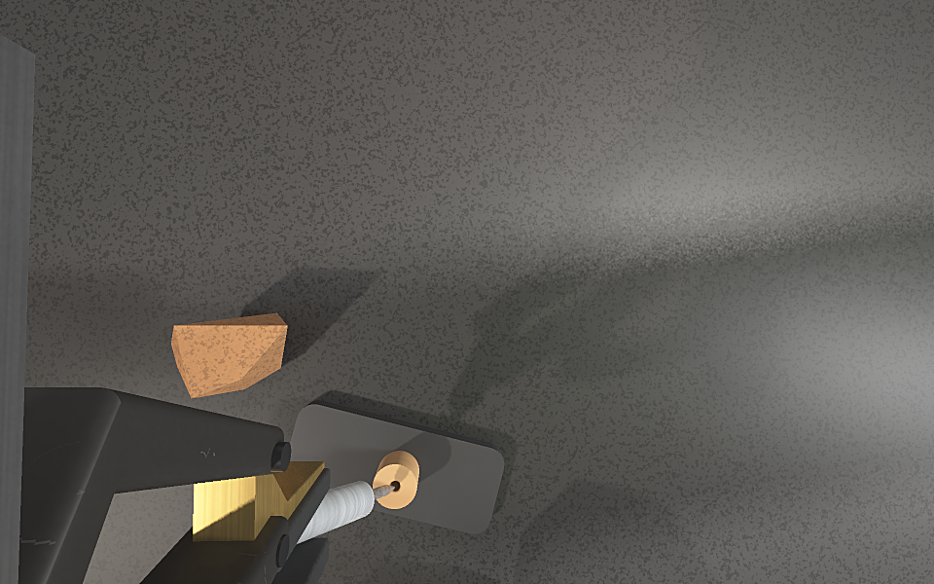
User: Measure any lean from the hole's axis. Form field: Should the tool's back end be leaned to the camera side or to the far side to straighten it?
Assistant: The back end should be leaned 6° to the far side.
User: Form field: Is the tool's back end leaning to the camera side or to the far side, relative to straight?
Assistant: The back end leans 6° to the camera side.
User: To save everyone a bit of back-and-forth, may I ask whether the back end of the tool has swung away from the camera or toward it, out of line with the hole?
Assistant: Toward
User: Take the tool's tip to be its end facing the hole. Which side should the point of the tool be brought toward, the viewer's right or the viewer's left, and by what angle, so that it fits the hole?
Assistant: The viewer's left, 29°
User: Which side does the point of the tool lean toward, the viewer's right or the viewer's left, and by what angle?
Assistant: The viewer's right, 29°
